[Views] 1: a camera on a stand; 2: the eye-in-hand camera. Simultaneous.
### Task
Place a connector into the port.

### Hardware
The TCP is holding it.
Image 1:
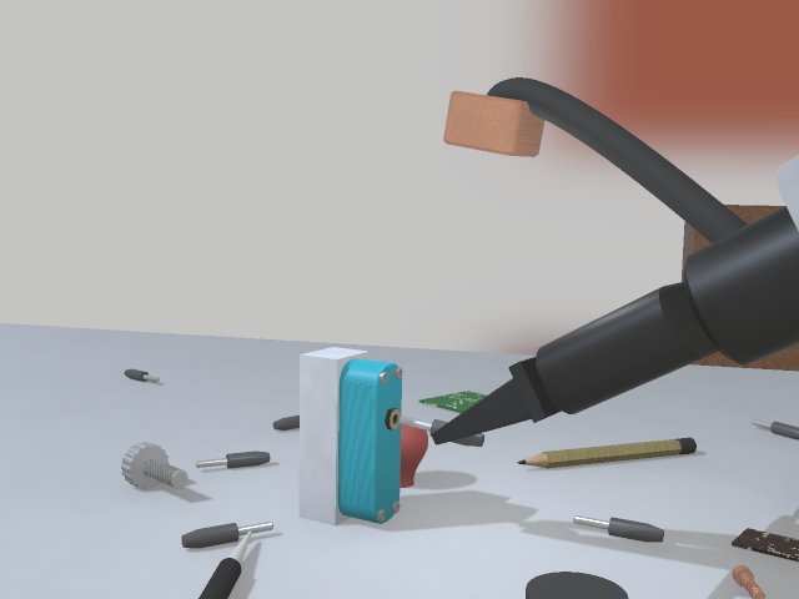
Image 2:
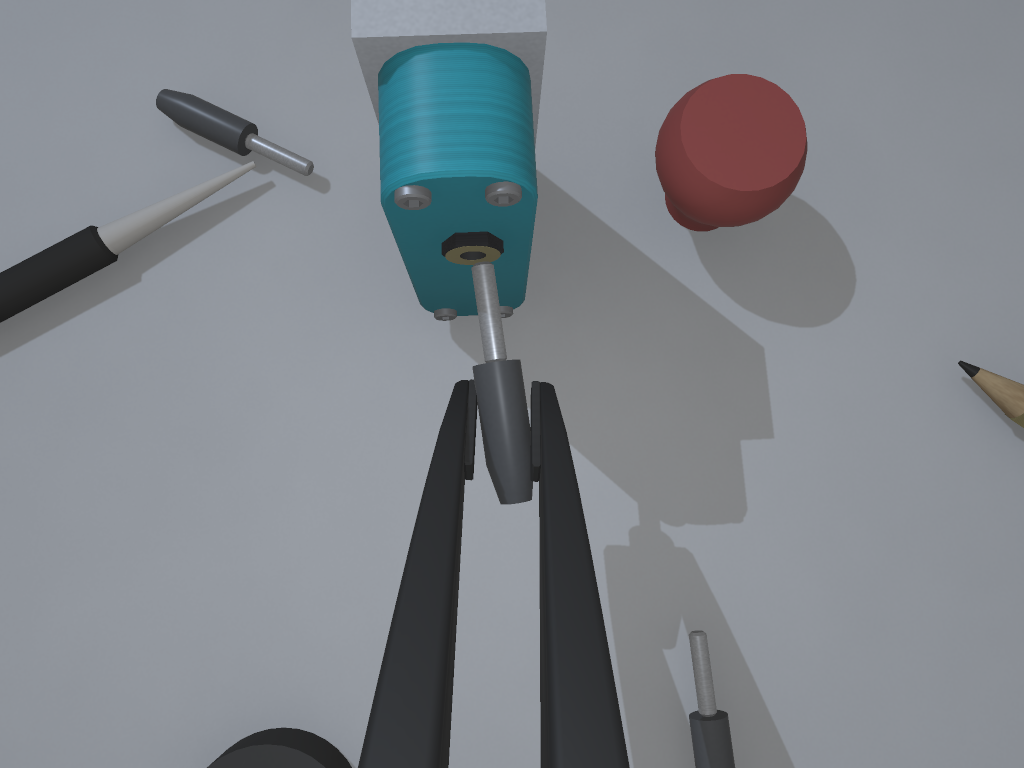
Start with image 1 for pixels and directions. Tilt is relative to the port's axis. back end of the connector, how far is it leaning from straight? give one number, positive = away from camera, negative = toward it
+7°
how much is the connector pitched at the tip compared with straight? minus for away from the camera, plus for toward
+7°
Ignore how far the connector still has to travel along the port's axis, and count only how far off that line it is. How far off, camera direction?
1.5 mm too far from the camera.
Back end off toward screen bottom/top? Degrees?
Toward screen bottom, 5°
